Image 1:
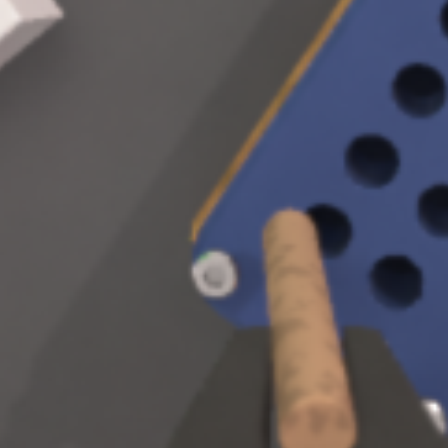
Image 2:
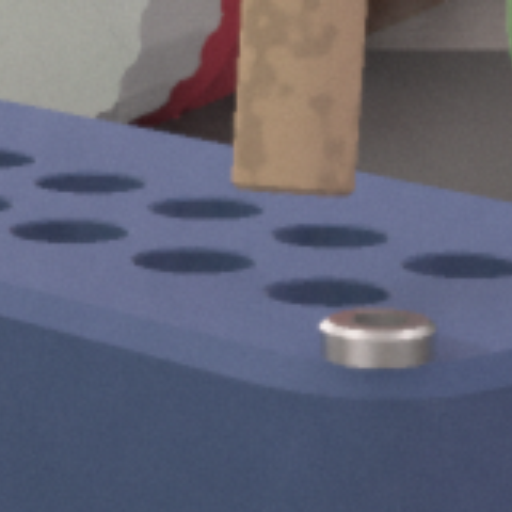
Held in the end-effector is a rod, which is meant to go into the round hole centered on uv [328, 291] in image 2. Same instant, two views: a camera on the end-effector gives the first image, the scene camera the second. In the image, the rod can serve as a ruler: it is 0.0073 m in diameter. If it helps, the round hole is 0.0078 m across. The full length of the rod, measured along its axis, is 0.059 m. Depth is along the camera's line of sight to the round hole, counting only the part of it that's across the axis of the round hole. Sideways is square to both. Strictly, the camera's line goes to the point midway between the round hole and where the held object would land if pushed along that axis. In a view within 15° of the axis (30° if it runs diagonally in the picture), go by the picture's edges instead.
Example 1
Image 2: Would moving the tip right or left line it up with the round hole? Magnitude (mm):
Right, 2.2 mm
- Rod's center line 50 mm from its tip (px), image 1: [312, 393]
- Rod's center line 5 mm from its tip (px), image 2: [298, 107]
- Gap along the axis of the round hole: 6.7 mm

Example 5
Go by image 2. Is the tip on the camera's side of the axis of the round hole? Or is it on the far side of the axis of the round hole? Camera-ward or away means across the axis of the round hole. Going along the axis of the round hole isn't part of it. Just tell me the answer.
Camera's side
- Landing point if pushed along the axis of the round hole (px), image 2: [291, 304]
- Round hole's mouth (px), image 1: [324, 232]
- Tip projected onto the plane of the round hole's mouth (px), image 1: [295, 221]
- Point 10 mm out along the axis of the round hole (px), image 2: [330, 126]
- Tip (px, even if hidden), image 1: [289, 235]
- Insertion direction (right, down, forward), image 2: [-0.02, 0.94, 0.35]
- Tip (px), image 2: [292, 193]

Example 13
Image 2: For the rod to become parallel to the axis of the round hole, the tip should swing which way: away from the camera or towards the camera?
Away

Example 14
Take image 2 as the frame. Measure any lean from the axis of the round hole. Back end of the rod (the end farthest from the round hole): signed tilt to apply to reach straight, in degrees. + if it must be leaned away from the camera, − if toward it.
-10°
